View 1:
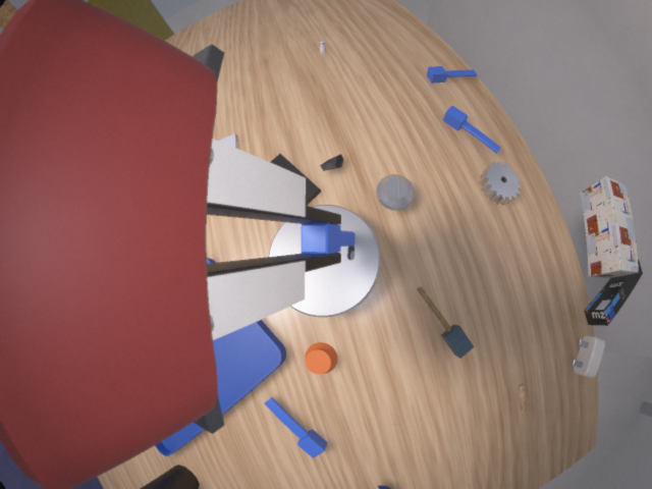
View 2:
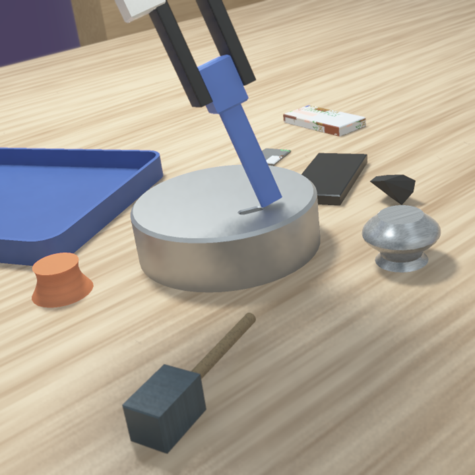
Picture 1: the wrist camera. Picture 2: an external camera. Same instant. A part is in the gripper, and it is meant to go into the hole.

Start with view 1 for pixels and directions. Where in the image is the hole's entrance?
(351,252)
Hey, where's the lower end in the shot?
(352,238)
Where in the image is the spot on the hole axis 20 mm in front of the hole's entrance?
(349,247)
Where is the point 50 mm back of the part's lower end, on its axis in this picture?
(328,238)
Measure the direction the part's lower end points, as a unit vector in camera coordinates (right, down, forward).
[0.36, -0.02, 0.93]
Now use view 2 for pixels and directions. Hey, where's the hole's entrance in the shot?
(250,210)
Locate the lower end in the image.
(271,201)
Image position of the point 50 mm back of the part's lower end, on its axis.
(228,106)
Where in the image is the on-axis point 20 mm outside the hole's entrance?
(246,171)
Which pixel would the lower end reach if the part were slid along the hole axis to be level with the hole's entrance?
(272,205)
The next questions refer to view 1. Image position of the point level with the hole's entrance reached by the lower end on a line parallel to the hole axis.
(352,239)
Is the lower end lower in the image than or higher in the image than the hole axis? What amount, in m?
higher, 0.0108 m
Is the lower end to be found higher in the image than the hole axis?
yes
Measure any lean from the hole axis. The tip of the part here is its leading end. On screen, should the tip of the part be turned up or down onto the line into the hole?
down
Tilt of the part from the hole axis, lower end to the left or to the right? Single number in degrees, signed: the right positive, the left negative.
14
